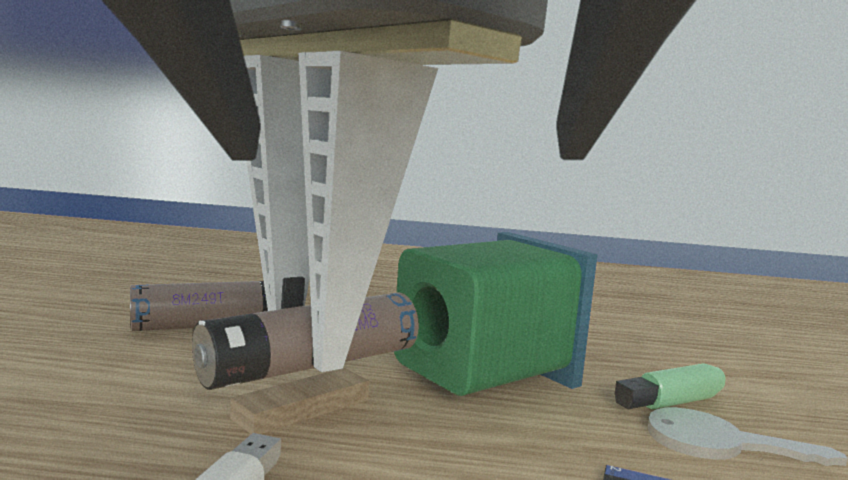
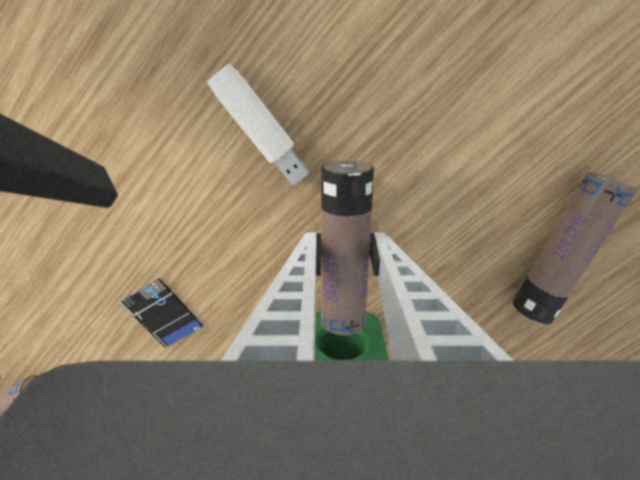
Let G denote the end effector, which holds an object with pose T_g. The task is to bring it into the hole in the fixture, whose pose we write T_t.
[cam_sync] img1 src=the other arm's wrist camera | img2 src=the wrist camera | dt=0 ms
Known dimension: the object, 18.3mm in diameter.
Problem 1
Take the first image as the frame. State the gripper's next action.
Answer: It's lined up and straight, so push it straight in.

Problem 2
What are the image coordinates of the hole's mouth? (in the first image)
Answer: [426, 316]

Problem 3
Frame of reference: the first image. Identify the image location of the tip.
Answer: [401, 320]

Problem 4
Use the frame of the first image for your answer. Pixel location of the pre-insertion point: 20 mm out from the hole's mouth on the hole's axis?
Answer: [376, 325]

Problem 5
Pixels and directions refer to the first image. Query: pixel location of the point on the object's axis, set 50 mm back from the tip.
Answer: [256, 346]

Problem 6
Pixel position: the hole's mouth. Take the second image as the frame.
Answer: [342, 340]

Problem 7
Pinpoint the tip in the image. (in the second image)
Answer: [343, 321]

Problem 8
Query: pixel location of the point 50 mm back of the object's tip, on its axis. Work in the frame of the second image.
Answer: [346, 207]

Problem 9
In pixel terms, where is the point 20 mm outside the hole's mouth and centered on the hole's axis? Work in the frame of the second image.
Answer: [343, 301]

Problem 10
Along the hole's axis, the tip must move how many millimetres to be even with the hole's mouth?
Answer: 9.9 mm

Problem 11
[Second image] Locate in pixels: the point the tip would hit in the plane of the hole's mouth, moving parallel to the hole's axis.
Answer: [342, 340]

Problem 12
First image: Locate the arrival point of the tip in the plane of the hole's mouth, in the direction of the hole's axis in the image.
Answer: [425, 316]

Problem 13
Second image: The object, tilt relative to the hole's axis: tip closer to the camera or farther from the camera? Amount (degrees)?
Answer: 0°
